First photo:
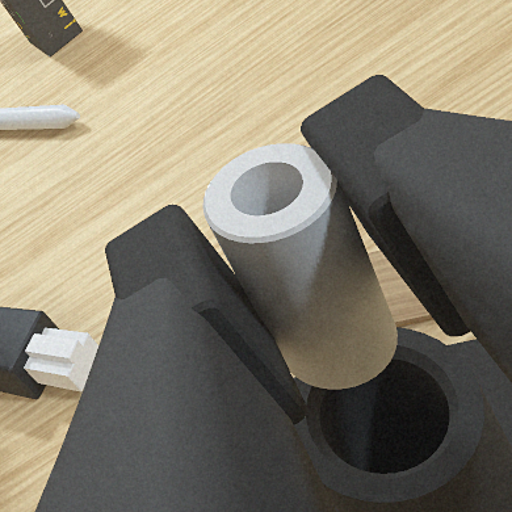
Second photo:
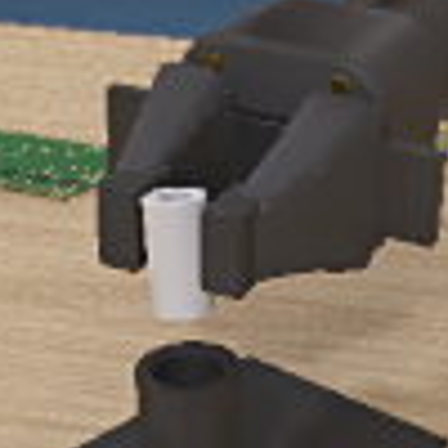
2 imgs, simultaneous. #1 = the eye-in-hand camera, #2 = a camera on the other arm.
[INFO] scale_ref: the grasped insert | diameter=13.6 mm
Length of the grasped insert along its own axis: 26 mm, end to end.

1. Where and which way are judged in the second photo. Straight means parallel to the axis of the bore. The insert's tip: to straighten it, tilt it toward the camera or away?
Away, by 5°.
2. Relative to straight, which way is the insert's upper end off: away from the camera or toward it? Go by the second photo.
Its upper end is off away from the camera.
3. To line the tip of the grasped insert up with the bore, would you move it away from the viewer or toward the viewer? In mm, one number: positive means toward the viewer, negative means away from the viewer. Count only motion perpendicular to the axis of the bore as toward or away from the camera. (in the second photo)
-0.2
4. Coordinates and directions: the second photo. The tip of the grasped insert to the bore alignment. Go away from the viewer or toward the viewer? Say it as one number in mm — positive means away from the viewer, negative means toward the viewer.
0.2
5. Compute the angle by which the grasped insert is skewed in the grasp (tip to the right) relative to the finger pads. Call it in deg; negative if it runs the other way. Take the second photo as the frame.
8
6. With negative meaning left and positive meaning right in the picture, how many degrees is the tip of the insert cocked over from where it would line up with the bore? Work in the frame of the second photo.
3°
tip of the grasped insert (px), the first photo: (335, 336)
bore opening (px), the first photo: (377, 407)
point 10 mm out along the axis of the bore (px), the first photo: (348, 361)
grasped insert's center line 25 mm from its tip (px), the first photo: (268, 193)
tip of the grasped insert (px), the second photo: (184, 308)
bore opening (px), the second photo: (188, 366)
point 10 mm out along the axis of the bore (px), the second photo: (187, 326)
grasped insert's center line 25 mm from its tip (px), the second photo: (174, 199)
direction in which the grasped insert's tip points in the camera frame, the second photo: [0.02, 0.94, 0.34]
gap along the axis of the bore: 14.5 mm
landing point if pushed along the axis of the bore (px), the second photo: (187, 366)
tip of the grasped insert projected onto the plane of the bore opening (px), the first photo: (378, 404)
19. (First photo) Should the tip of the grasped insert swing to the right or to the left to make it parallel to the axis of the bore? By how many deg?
right, 5°
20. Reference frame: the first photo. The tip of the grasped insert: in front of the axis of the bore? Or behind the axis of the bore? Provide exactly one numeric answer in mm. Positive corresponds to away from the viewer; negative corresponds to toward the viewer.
0.3
